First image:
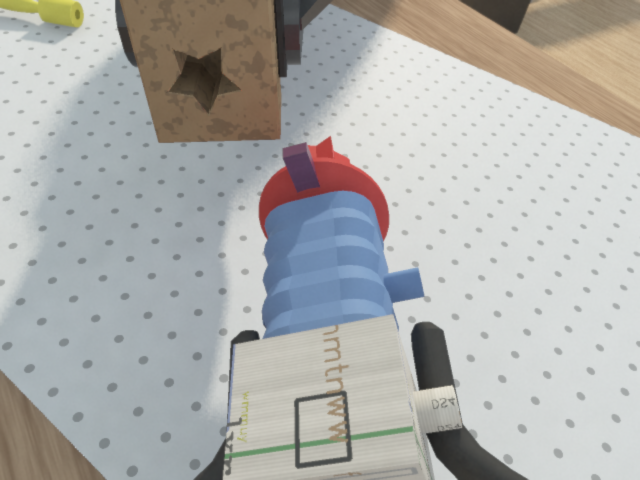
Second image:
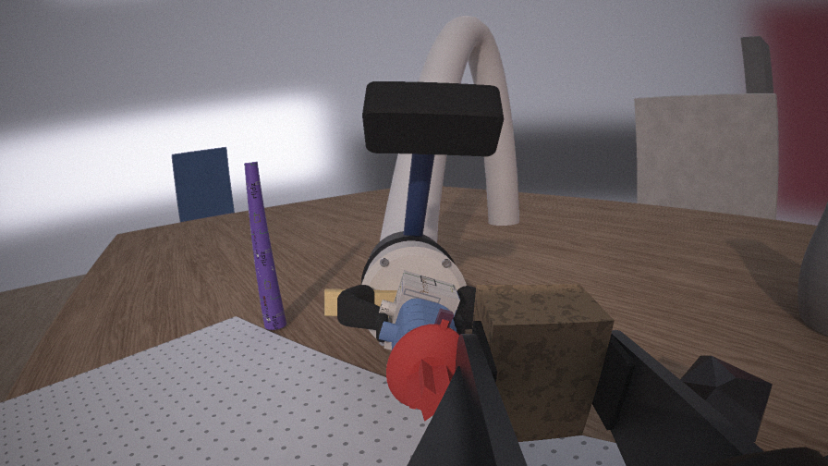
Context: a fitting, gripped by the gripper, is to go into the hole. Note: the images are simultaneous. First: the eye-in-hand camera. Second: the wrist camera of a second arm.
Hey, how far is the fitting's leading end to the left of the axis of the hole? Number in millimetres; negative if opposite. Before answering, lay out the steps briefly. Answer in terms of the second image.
Leading end at [431, 404], hole at [524, 346]
Gap along the axis ≈ 0.6 mm
Pushed straight in, it lands at [432, 405]
Its miss has a component of 105.7 px left
Scale that way ≈ 3.29 px/mm
Offset = 105.7 / 3.29 = 32.1 mm
Answer: 32.1
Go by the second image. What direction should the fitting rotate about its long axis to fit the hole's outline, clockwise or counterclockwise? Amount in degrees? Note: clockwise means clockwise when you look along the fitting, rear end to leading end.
clockwise, 16°
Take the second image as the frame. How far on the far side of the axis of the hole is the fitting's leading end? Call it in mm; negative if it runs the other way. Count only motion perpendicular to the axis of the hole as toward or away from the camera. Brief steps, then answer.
The second image: leading end at [431, 404], hole at [524, 346]
The first image: leading end at [320, 157], hole at [202, 80]
Let g be the gap along the axis, d the offset away from the second image's camera, and s the offset to the right in the second image
s ≈ -32.1 mm
In the second image it looks -3.7 mm out along the axis: 0.59 g - 0.79 d - 0.17 s = -3.7
In the first image it looks 8.7 mm out along the axis: 0.47 g + 0.88 d + 0.07 s = 8.7
Solving: g = 0.7 mm, d = 12.1 mm
Answer: 12.1
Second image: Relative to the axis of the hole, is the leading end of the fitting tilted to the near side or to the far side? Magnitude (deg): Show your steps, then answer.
Leading end at [431, 404]
50 mm back along its center line: [422, 335]
If it were straight, that would be at [423, 328]
The difference has a component of 6.8 px to the far side
At about 2.07 px/mm, that's 6.8 / 2.07 = 3.3 mm
Its rear end leans asin(3.3 / 50) = 4° that way, so its leading end points to the near side
Answer: near side, 4°
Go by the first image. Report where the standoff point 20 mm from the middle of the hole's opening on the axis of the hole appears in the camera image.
[189, 127]
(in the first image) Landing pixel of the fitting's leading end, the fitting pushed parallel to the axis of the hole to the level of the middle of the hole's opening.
[320, 156]
